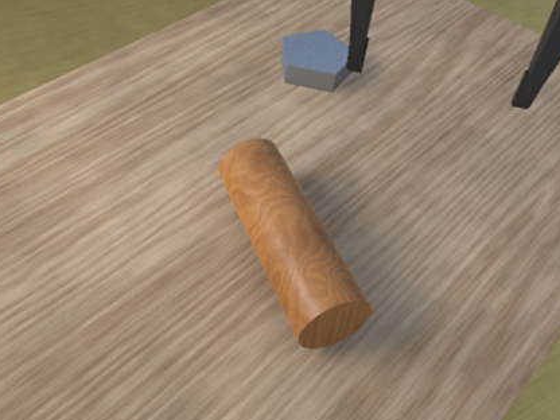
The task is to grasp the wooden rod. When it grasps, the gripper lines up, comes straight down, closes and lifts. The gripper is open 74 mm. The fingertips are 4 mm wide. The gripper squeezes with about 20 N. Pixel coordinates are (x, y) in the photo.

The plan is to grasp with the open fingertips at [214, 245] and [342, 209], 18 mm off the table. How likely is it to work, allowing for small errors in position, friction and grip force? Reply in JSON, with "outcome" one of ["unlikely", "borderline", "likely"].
{"outcome": "likely"}
